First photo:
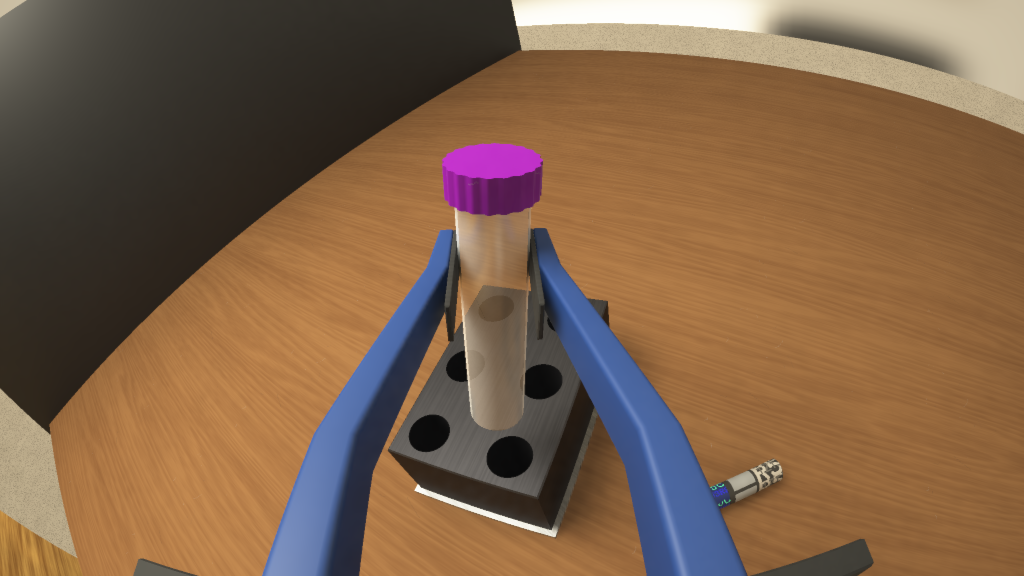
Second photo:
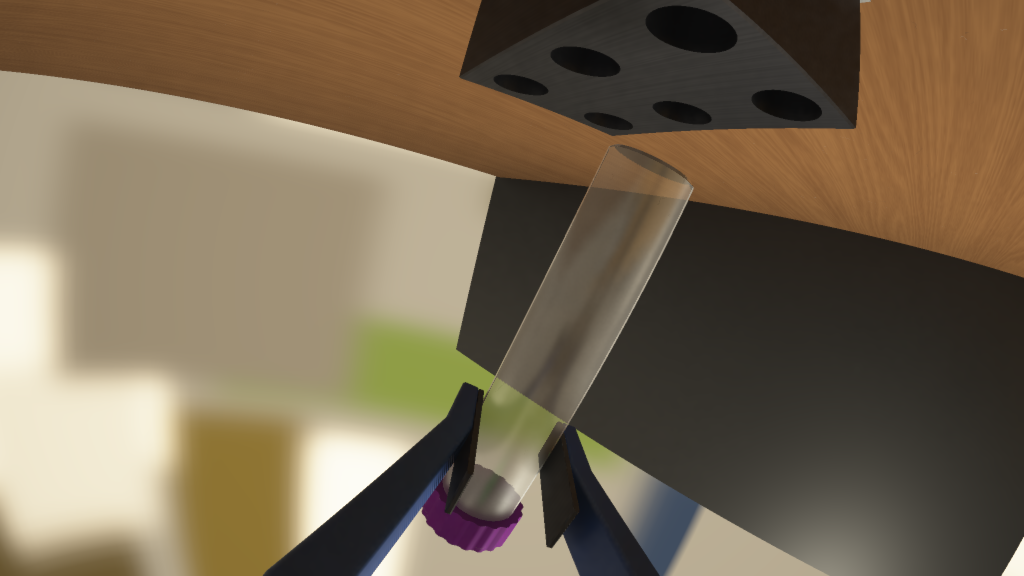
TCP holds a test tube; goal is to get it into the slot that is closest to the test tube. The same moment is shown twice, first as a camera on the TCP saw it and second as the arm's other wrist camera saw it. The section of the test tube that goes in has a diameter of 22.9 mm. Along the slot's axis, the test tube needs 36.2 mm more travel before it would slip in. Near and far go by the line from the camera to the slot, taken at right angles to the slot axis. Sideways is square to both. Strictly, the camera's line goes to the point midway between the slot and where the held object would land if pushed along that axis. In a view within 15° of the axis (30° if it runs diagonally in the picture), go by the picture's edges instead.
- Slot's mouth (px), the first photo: (509, 456)
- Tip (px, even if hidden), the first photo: (497, 410)
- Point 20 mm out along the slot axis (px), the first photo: (500, 437)
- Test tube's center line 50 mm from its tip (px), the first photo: (495, 324)
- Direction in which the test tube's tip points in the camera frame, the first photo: [-0.01, 0.80, 0.60]
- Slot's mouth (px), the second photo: (691, 30)
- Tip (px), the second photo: (652, 164)
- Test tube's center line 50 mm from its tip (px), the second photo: (561, 345)
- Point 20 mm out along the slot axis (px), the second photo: (679, 101)
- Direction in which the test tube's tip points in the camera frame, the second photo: [0.43, -0.88, -0.20]
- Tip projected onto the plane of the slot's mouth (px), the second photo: (677, 34)
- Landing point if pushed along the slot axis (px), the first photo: (513, 447)
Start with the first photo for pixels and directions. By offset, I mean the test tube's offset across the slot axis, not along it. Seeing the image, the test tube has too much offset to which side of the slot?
The right
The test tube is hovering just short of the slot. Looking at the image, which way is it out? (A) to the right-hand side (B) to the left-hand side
A
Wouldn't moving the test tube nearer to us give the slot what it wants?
Yes
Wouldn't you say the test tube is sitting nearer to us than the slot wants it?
No
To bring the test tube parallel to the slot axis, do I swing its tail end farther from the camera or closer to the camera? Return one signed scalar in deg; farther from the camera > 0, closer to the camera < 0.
-1.3
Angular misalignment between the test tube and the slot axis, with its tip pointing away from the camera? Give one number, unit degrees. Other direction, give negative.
-1.3
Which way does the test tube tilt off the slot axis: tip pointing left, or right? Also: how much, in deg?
Left, 12.8°
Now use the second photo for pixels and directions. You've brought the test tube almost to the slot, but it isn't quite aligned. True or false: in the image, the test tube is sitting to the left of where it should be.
True
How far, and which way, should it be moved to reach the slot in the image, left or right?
3.3 mm right
